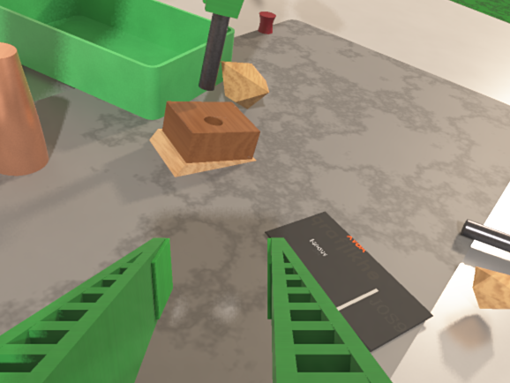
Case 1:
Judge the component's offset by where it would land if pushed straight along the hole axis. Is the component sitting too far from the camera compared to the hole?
Yes
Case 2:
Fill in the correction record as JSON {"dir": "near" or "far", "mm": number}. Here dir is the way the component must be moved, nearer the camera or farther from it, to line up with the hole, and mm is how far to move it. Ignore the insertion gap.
{"dir": "near", "mm": 22}
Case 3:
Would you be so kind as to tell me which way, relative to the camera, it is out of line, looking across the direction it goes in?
Away from the camera
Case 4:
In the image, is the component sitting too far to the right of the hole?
No
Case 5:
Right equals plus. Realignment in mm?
8 mm
